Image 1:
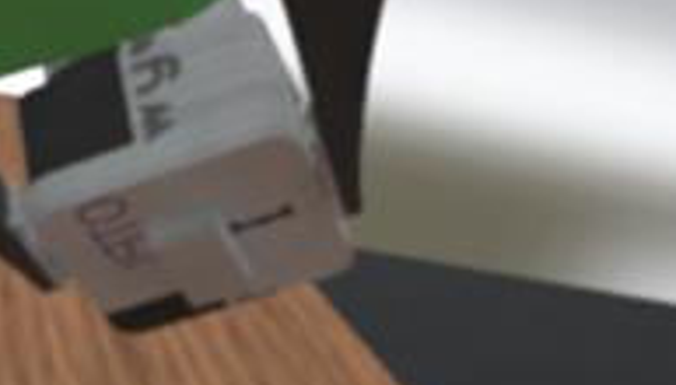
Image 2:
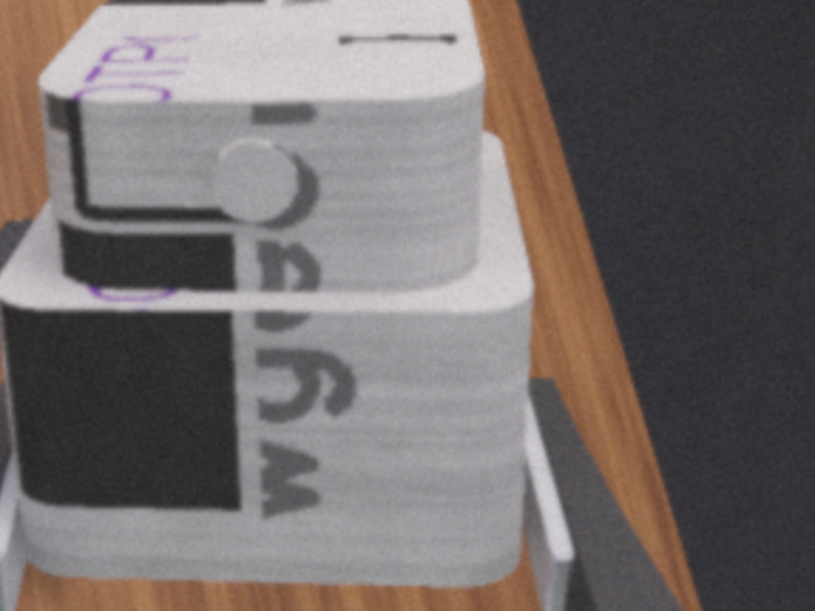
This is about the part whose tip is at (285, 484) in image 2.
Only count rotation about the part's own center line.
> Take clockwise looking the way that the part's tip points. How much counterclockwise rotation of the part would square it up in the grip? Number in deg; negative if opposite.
+4
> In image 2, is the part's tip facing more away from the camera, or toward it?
Away
